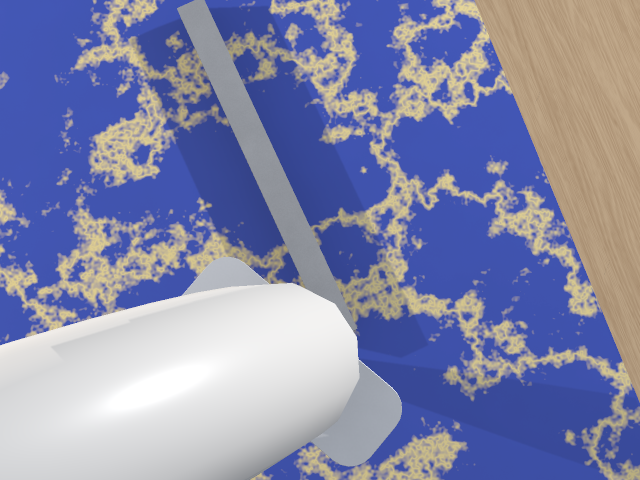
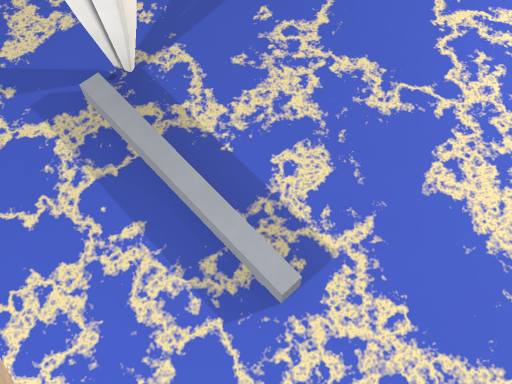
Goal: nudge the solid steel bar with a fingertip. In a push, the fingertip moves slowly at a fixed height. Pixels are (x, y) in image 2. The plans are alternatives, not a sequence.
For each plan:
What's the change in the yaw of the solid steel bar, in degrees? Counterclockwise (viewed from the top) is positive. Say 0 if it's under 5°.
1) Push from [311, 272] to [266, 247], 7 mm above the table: 0
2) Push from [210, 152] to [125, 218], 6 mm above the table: 25
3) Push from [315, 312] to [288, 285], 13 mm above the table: 0
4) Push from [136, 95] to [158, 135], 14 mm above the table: 0
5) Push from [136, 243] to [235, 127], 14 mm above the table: 32
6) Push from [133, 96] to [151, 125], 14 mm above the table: 0
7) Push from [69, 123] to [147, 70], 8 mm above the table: -23
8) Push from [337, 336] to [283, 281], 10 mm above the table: 0
